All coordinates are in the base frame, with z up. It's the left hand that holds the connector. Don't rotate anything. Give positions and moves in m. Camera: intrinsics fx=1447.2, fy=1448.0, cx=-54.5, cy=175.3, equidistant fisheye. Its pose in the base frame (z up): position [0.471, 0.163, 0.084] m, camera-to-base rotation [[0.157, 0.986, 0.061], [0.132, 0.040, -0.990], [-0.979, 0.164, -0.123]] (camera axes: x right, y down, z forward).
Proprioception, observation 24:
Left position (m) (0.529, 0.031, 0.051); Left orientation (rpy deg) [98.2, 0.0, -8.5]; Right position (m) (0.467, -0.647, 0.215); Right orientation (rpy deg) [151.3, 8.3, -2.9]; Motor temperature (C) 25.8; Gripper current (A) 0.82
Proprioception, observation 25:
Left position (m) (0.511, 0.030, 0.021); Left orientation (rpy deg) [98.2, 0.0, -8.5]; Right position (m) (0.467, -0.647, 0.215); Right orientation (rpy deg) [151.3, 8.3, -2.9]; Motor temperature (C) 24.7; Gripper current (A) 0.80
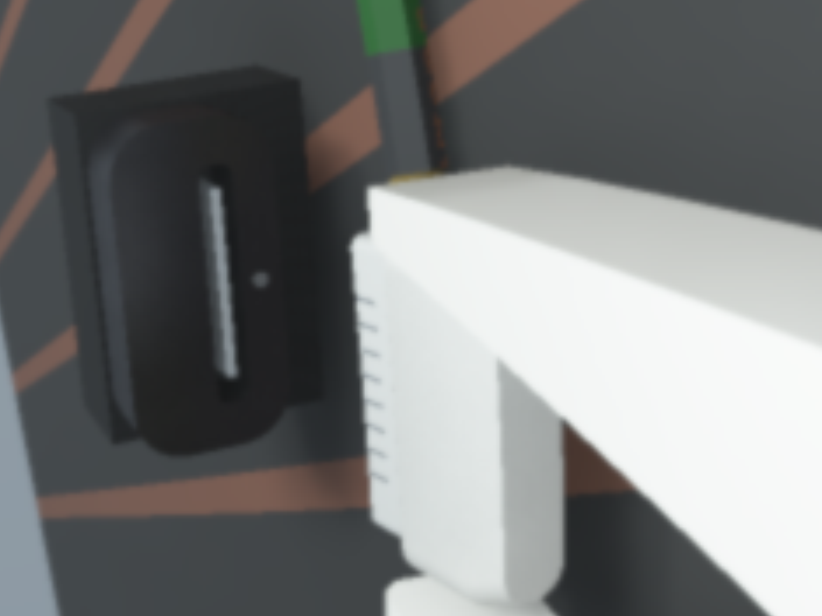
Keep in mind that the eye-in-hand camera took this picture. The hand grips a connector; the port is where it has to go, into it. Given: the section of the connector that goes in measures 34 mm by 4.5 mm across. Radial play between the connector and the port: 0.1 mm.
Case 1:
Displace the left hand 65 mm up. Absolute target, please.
(0.511, 0.030, 0.086)
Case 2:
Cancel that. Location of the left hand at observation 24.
(0.529, 0.031, 0.051)
